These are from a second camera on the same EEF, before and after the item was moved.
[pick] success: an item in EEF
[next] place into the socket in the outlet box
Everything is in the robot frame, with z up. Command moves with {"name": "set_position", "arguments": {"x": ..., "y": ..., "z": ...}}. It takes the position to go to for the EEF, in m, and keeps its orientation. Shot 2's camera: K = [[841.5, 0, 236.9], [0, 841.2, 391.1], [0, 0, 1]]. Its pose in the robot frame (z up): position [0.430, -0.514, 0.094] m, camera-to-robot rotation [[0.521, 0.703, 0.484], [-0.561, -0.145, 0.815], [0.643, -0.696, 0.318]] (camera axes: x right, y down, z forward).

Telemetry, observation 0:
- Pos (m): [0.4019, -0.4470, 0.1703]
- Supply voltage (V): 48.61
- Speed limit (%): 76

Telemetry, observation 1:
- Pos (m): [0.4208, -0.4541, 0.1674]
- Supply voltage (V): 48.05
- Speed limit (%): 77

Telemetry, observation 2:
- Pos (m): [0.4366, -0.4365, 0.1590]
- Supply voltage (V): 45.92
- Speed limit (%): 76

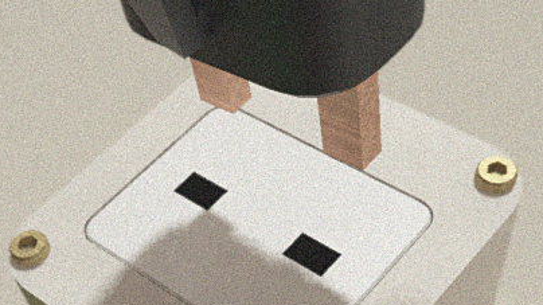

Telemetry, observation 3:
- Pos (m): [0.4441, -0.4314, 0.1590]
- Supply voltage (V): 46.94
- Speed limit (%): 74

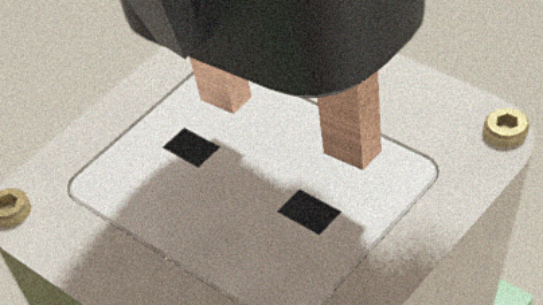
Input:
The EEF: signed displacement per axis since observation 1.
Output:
[0.0233, 0.0227, -0.0084]
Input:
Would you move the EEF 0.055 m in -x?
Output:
{"name": "set_position", "arguments": {"x": 0.3891, "y": -0.4314, "z": 0.1590}}
